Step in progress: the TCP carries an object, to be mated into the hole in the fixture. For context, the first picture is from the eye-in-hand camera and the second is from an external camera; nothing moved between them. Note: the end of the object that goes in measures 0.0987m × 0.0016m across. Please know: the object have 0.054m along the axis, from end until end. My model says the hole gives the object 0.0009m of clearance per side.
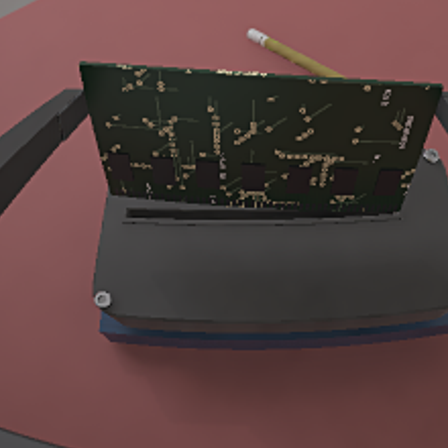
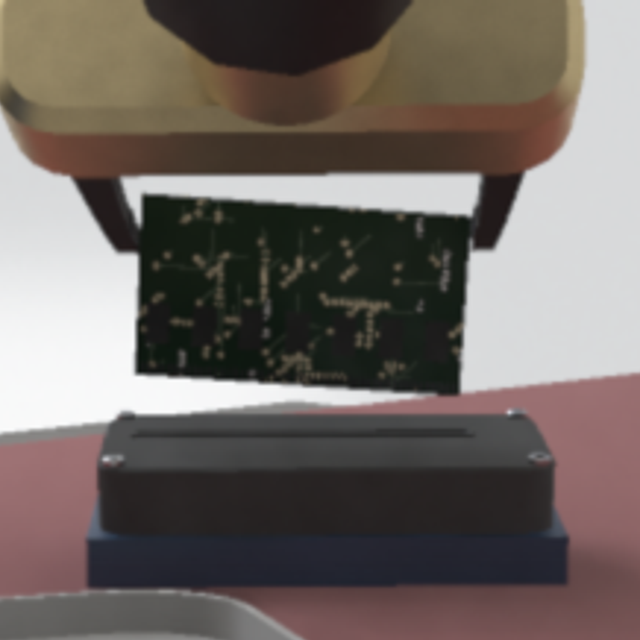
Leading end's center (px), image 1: (254, 206)
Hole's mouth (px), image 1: (260, 215)
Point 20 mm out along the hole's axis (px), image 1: (258, 190)
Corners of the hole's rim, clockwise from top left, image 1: (130, 208), (393, 205), (394, 213), (128, 217)
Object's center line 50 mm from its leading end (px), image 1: (259, 86)
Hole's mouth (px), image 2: (302, 431)
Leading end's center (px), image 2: (297, 386)
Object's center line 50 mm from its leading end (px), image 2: (306, 217)
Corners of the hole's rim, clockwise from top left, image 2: (140, 430), (462, 429), (463, 432), (140, 433)
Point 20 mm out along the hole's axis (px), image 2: (302, 366)
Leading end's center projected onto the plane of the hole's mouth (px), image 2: (297, 434)
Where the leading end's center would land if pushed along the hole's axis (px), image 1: (256, 223)
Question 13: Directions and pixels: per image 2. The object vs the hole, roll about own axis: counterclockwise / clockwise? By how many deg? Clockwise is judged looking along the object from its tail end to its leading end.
Clockwise, 2°
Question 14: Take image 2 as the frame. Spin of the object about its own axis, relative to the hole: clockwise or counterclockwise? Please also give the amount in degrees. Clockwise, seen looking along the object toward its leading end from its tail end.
Clockwise, 2°
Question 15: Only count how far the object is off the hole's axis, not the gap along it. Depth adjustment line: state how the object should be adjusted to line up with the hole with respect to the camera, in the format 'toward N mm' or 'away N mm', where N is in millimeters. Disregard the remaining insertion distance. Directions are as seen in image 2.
away 3.4 mm
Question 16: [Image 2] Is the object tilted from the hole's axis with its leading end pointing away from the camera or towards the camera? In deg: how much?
Towards, 13°
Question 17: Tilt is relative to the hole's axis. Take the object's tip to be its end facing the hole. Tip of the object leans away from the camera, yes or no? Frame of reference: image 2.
No
